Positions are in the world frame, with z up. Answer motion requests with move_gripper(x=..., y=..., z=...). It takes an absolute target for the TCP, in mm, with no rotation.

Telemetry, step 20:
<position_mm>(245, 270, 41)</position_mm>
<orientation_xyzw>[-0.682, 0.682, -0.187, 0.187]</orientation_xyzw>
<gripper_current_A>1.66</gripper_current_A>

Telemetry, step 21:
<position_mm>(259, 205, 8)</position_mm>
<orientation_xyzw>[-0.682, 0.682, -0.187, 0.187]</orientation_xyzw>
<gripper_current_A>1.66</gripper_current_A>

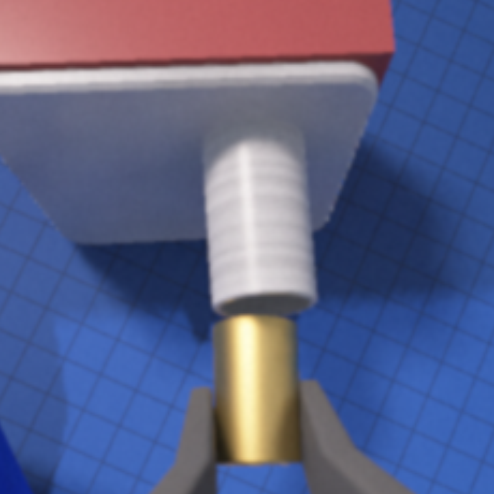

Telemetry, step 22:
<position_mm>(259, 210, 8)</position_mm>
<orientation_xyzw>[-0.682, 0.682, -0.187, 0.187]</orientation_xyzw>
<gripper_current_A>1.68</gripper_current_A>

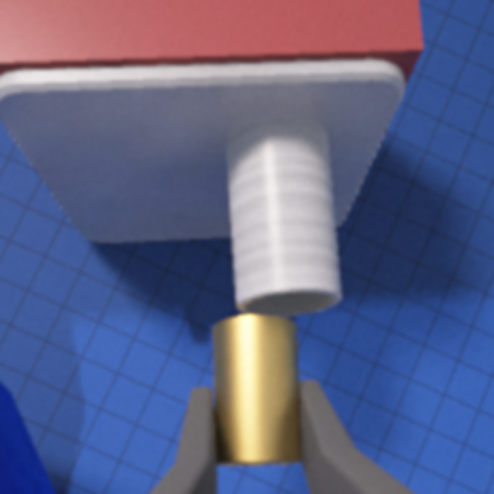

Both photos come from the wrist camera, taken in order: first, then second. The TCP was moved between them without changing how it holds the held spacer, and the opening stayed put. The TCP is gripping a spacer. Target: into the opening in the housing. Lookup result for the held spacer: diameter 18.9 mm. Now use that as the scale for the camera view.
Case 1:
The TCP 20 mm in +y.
move_gripper(x=259, y=230, z=8)
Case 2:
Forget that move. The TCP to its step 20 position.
move_gripper(x=245, y=270, z=41)
